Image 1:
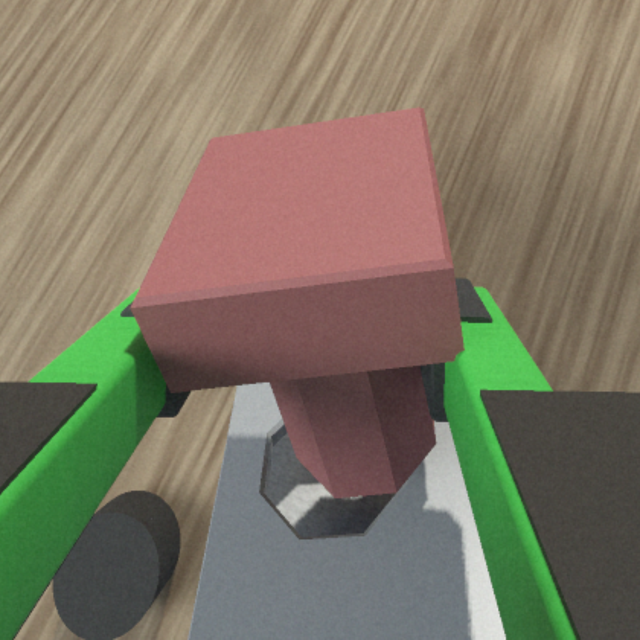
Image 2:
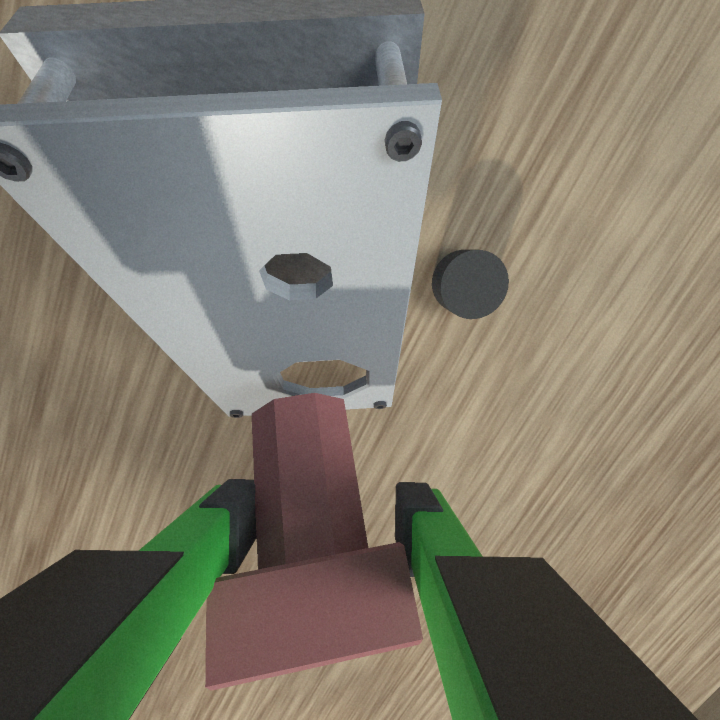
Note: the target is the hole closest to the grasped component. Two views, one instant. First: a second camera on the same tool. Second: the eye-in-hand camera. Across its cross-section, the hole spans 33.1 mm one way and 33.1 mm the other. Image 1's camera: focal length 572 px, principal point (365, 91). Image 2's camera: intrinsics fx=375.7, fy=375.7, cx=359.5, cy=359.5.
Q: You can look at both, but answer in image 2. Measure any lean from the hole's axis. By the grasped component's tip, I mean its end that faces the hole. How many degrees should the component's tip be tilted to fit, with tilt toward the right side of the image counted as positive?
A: 6°
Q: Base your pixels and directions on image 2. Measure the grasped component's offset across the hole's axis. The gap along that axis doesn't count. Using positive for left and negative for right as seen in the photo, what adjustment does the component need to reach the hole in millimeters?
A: -8.4 mm
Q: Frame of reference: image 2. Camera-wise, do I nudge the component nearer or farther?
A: nearer
